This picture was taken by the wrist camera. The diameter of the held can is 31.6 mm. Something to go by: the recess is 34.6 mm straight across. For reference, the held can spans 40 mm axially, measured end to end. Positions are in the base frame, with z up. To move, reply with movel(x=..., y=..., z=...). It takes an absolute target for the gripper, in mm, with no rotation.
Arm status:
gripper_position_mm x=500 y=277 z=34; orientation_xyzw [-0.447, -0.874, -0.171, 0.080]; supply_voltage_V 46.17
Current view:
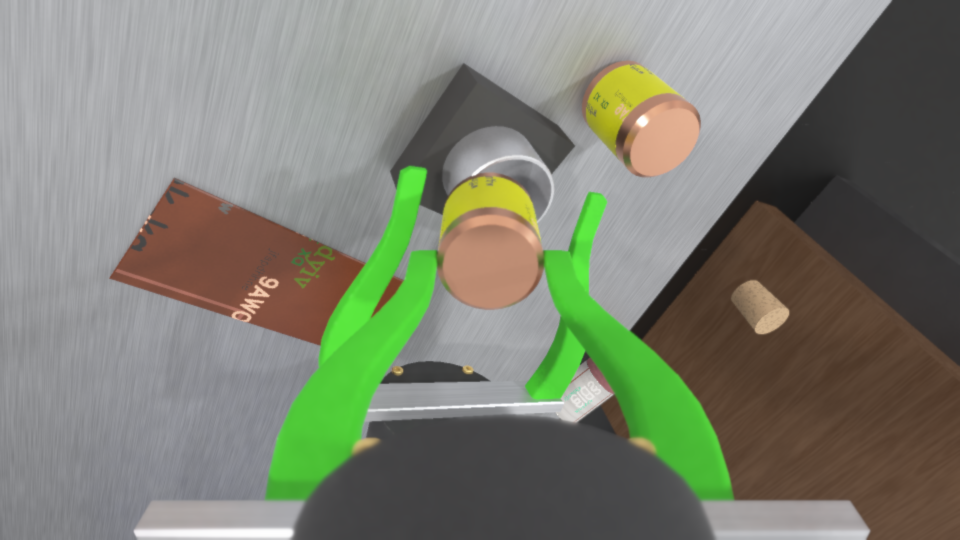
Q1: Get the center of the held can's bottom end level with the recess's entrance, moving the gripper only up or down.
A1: movel(x=500, y=277, z=29)
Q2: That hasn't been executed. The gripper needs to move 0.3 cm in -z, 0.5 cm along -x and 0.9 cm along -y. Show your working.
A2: Now at x=500 y=277 z=34
Move by x=-5 y=-9 z=-3
x: 500 - 5 = 495
y: 277 - 9 = 268
z: 34 - 3 = 31
Answer: movel(x=495, y=268, z=31)
